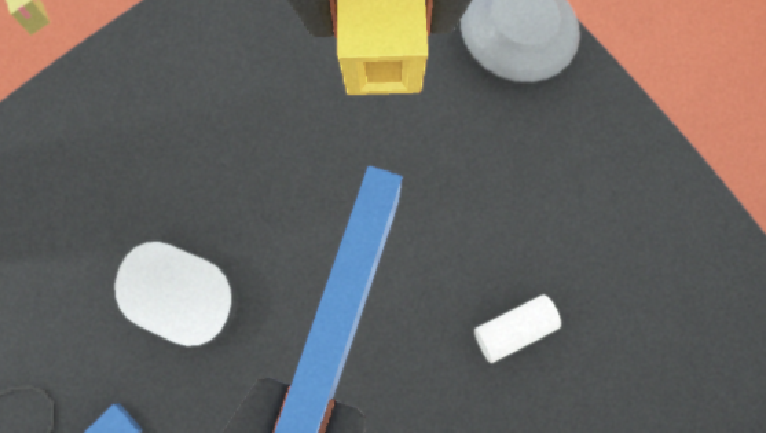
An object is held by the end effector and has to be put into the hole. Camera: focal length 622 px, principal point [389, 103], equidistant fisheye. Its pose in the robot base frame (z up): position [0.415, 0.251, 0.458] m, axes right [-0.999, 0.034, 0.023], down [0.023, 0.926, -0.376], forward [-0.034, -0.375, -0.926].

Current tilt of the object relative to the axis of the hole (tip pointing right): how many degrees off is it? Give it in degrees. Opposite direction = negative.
19.4

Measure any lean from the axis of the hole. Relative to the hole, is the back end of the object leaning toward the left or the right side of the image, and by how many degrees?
Toward the left side, 19.4 degrees

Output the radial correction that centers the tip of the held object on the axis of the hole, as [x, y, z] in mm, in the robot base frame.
[-0.7, -1.6, -12.0]

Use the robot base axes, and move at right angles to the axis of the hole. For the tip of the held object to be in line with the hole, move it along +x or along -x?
-x

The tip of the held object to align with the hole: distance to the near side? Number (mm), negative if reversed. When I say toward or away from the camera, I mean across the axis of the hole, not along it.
-12.1

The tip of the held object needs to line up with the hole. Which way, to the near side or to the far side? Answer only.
Far side

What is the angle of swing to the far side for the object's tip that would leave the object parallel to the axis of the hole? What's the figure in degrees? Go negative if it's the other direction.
-10.4

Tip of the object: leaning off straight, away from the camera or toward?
Away

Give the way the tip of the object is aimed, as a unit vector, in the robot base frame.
[-0.34, -0.94, -0.04]

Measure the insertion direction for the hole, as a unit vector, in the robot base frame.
[0.00, -0.99, 0.13]

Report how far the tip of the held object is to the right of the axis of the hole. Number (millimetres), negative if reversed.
-0.4

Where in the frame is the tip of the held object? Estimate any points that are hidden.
[384, 183]

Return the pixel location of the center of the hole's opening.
[383, 77]

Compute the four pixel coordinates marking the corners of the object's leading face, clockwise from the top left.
[368, 164], [402, 175], [398, 200], [369, 191]

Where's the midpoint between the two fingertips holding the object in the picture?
[313, 392]

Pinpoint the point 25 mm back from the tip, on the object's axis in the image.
[346, 296]

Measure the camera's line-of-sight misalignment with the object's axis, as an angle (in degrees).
73.5

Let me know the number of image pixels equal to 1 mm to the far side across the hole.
1.2

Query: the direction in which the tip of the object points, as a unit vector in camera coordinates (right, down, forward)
[0.30, -0.86, 0.40]

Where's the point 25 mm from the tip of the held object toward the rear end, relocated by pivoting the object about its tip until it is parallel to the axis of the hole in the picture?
[388, 303]
